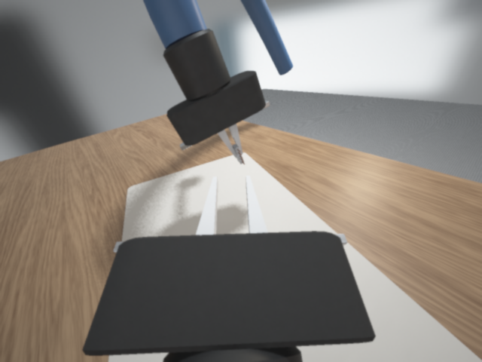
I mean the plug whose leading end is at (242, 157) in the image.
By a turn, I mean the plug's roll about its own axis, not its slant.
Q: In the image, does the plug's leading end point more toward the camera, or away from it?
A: toward
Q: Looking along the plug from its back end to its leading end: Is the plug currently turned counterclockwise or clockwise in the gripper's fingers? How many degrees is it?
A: 4.1 deg counterclockwise
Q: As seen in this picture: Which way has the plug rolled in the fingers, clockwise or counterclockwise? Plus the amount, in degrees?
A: 4.1 deg clockwise
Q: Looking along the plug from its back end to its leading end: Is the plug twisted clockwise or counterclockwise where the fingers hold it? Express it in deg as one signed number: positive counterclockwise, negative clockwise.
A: 4.1
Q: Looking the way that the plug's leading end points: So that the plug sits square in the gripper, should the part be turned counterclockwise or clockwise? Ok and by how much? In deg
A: 4.1 deg clockwise
